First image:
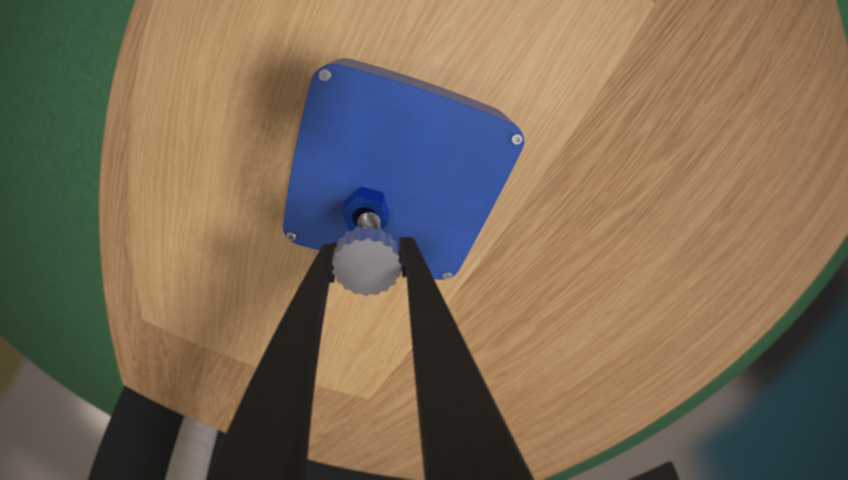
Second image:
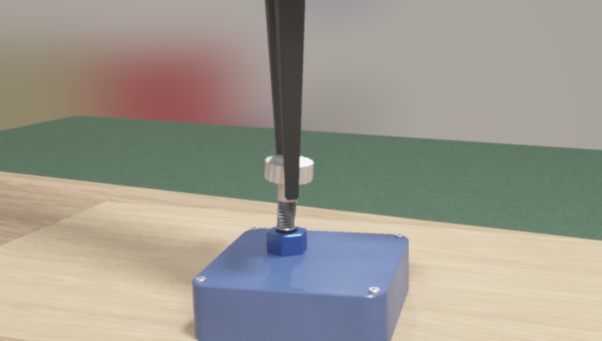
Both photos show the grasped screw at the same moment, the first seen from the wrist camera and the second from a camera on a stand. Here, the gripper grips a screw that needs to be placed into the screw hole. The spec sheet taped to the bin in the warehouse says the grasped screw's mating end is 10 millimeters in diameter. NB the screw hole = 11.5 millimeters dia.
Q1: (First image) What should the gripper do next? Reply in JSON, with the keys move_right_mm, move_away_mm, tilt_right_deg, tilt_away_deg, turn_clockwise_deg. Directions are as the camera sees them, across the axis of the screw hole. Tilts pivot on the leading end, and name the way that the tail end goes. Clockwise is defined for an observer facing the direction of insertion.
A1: {"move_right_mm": -2.1, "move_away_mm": -0.1, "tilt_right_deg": -2, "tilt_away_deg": 5, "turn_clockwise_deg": 0}
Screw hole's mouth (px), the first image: [364, 218]
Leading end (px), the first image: [369, 222]
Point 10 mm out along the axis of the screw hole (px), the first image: [362, 231]
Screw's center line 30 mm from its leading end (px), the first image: [367, 261]
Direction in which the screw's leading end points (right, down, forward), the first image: [-0.11, -0.51, 0.85]
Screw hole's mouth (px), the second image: [286, 230]
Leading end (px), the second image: [285, 227]
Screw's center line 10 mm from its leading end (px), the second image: [286, 208]
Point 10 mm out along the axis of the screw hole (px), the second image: [286, 211]
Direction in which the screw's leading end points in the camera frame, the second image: [-0.06, 0.96, 0.26]
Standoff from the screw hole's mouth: 2 mm
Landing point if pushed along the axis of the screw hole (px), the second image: [285, 231]
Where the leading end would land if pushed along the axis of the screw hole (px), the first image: [369, 219]
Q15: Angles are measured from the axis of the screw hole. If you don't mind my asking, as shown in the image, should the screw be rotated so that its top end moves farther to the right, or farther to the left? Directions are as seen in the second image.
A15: Its top end should move 4.8° farther to the left.
